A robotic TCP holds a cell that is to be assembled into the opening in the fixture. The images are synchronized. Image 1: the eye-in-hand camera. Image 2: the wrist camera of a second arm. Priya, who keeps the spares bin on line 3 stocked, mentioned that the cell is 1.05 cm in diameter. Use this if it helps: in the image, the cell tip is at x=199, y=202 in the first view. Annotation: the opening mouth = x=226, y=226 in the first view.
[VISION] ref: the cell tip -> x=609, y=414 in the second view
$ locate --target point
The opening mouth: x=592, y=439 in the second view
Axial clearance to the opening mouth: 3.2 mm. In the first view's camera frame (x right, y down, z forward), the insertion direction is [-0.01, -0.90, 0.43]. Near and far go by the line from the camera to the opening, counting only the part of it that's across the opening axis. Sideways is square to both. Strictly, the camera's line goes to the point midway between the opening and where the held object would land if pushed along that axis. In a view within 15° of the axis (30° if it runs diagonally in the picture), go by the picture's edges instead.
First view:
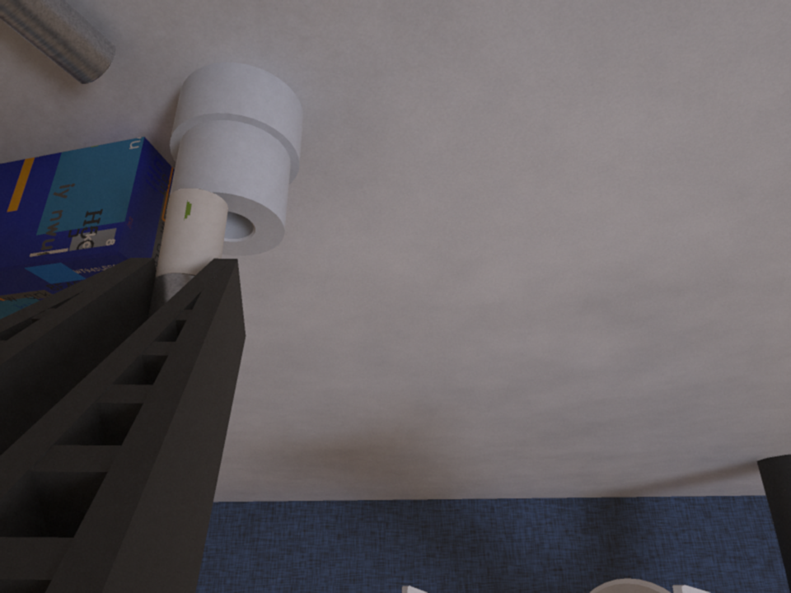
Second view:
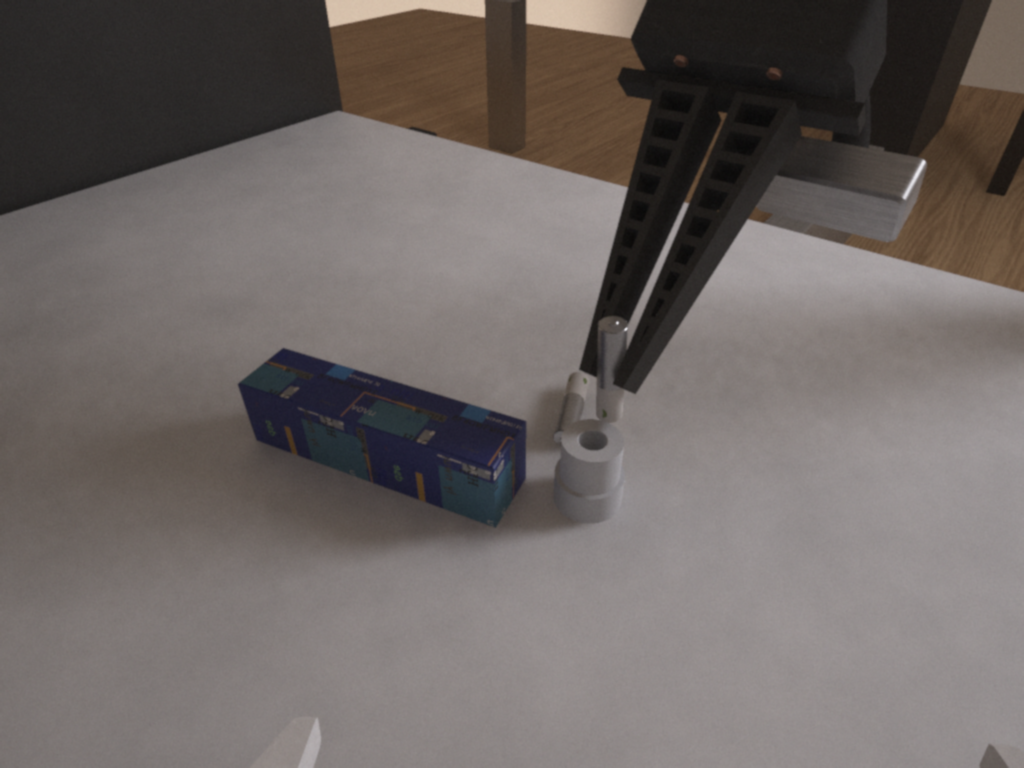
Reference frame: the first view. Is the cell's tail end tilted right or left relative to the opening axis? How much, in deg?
1° right
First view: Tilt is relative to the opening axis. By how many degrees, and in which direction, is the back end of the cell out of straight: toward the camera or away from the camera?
4°, away from the camera
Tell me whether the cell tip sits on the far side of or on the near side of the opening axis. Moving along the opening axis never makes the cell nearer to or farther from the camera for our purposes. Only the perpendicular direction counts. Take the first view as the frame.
Near side
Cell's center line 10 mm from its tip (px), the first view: x=192, y=249
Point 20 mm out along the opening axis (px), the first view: x=214, y=312
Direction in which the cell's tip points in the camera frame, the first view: [0.01, -0.93, 0.36]
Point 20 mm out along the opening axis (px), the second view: x=596, y=400
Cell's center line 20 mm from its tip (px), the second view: x=610, y=375
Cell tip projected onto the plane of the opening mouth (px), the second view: x=608, y=420
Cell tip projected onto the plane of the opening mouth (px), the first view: x=201, y=188
